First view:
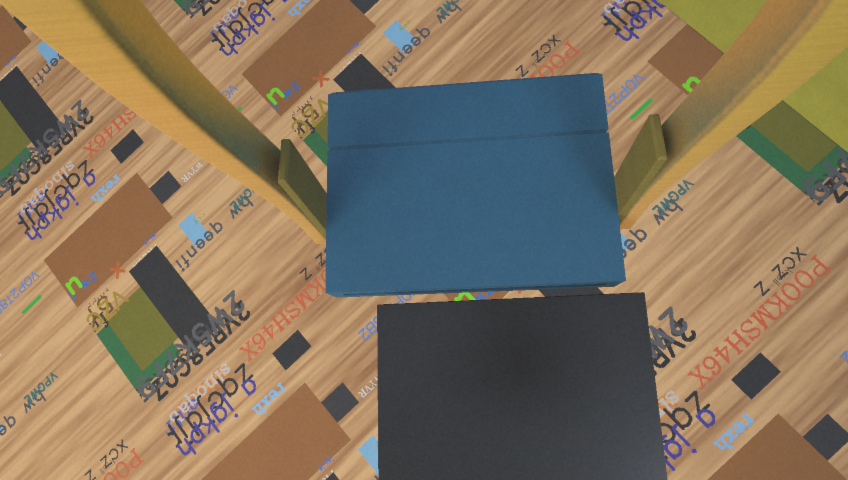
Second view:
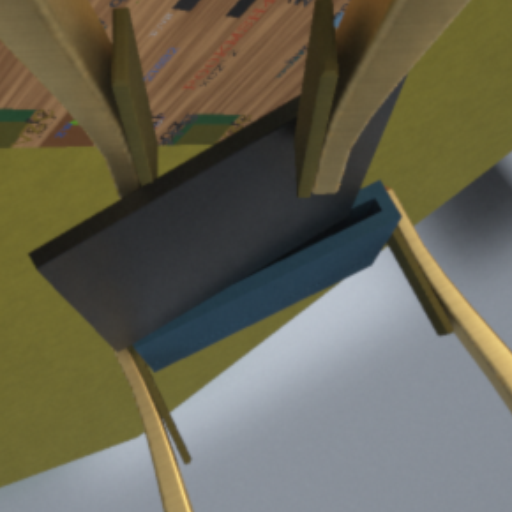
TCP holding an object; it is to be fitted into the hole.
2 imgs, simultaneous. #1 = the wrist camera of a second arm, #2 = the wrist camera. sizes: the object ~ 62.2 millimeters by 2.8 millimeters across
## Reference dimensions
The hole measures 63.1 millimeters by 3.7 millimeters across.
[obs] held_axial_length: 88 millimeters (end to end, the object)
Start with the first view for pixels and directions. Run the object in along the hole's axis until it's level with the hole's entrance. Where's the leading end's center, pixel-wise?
(504, 287)
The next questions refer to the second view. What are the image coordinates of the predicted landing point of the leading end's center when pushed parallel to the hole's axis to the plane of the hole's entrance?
(230, 281)
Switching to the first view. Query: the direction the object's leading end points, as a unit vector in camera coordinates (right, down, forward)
[-0.03, -0.97, 0.22]
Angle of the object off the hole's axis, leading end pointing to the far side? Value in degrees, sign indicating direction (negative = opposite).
0
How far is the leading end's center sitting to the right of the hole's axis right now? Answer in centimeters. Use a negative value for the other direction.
0.78
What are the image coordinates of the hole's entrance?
(472, 289)
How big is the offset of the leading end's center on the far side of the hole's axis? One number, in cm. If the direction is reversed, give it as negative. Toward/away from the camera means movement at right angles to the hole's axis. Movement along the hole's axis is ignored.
-0.07
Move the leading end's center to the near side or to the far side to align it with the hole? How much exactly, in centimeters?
0.07 cm to the far side
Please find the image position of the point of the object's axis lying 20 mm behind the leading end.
(510, 386)
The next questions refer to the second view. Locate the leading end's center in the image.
(230, 279)
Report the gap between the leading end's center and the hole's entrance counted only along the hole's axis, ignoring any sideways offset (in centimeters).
0.27
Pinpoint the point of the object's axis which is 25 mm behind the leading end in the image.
(229, 253)
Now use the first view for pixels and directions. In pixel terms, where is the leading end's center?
(505, 299)
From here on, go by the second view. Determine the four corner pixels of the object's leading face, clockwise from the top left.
(111, 342), (341, 206), (348, 216), (117, 353)
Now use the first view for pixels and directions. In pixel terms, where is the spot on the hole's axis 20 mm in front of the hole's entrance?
(476, 375)
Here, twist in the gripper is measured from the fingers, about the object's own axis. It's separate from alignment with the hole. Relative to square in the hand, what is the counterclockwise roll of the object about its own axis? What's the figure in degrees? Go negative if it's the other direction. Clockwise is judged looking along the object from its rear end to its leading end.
30
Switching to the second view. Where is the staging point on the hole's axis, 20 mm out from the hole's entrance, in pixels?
(260, 242)
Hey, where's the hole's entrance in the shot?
(258, 263)
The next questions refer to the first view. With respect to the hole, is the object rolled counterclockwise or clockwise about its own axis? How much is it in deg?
5° counterclockwise
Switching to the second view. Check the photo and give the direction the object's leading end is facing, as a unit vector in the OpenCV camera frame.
[0.11, 0.28, 0.95]
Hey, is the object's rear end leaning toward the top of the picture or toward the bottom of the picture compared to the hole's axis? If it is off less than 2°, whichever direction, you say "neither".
neither
